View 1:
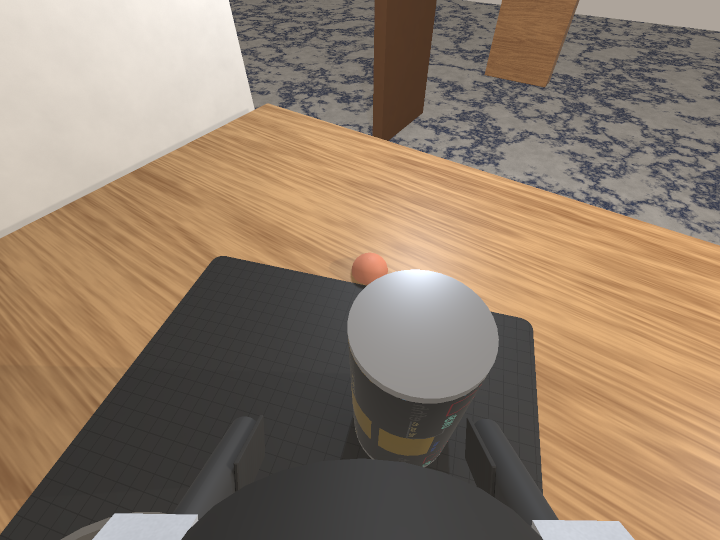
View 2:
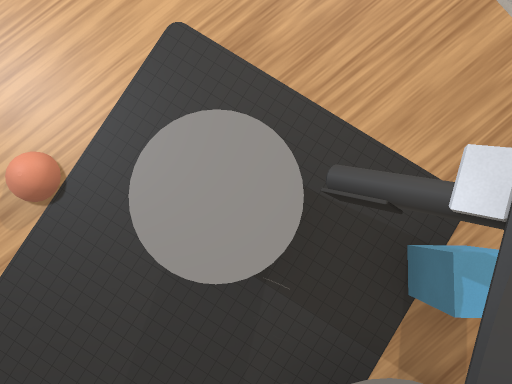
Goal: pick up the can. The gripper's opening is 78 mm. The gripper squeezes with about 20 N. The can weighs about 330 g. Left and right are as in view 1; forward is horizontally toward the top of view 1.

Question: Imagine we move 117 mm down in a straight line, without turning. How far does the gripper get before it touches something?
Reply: About 70 mm
